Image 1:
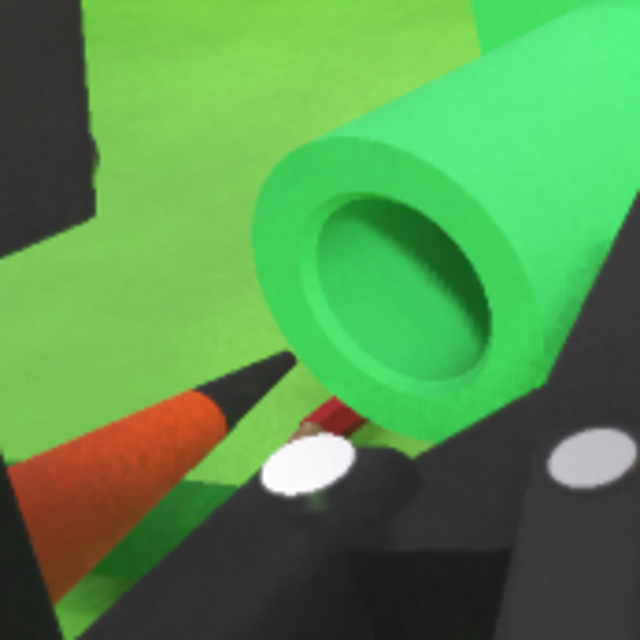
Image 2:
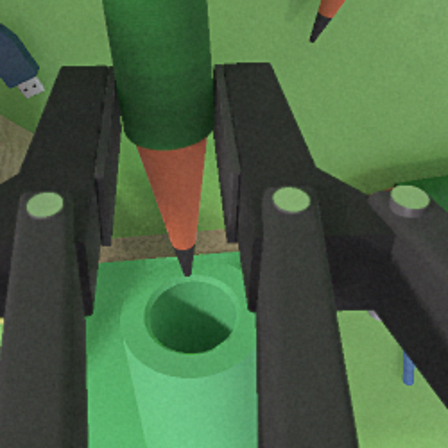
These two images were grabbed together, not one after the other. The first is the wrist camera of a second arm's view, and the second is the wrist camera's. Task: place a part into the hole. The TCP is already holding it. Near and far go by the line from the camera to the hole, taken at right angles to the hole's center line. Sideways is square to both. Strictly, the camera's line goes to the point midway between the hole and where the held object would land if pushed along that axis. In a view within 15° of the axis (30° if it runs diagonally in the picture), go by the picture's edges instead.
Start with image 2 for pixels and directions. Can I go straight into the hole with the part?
Yes. It's lined up and straight, so slide it straight in.
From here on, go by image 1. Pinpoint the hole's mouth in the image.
(394, 297)
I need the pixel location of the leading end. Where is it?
(289, 358)
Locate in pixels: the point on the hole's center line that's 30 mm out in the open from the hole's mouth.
(155, 457)
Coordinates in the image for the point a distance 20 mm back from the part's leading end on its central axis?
(109, 478)
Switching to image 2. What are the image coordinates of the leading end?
(187, 273)
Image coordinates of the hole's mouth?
(192, 312)
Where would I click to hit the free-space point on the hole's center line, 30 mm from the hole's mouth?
(181, 220)
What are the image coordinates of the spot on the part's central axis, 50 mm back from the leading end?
(165, 86)
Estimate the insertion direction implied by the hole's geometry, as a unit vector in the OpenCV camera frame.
[0.10, 0.84, 0.54]
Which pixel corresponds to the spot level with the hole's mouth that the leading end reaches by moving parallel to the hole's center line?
(192, 315)
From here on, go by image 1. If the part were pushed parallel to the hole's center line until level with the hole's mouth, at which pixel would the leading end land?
(392, 289)
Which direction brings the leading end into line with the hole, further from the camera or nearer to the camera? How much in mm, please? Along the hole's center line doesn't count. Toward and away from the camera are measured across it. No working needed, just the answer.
Further, 0.4 mm
